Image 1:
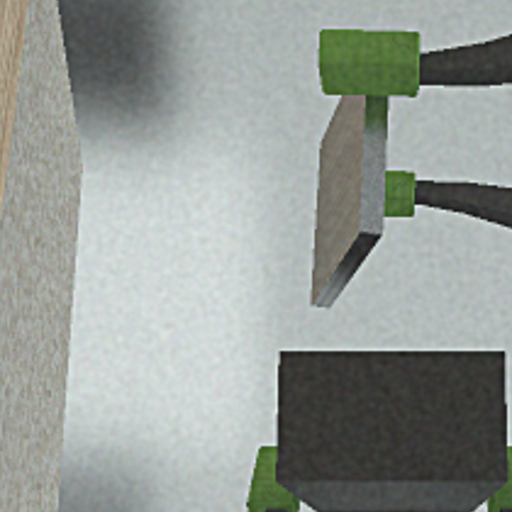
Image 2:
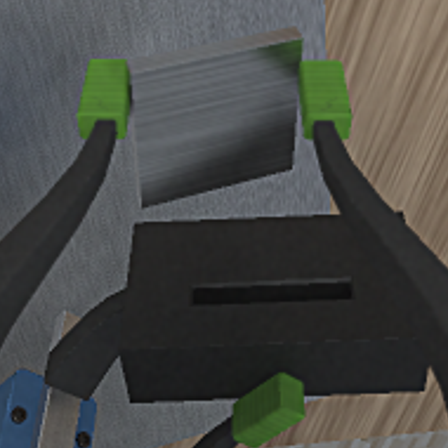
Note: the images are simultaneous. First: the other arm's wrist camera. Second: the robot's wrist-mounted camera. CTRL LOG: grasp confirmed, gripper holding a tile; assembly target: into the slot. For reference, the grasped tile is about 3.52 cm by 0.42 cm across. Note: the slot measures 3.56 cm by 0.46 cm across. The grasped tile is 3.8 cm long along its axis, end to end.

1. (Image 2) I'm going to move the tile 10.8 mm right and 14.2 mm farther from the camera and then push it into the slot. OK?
No. That move goes the wrong way. Tilt the tile's rear end 4 deg left, pivoting on its leading end. Twist it 19 deg clockwise, as seen from its rear end. Move the tile 10.8 mm right and 14.2 mm closer to the camera. Then push it straight in.

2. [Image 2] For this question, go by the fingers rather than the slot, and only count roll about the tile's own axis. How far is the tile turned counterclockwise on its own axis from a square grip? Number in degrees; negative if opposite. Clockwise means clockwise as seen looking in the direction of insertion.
19
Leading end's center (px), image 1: (343, 274)
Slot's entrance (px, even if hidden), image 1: (416, 396)
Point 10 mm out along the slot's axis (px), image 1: (416, 347)
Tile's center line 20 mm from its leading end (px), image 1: (348, 177)
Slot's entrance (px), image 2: (271, 291)
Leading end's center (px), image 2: (216, 182)
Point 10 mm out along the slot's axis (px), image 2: (270, 262)
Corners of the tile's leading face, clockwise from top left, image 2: (137, 195), (285, 157), (292, 170), (141, 209)
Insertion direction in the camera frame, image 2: [0.04, 0.81, 0.58]
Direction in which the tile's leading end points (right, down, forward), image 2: [-0.02, 0.79, 0.61]
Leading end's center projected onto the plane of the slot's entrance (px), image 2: (221, 245)
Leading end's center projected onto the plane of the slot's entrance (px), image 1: (341, 383)

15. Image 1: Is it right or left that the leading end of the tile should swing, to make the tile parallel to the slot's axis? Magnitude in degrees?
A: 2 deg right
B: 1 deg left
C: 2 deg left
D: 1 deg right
A

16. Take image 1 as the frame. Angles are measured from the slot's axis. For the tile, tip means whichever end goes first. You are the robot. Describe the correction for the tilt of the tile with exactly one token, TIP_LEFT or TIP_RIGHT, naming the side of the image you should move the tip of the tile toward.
TIP_RIGHT
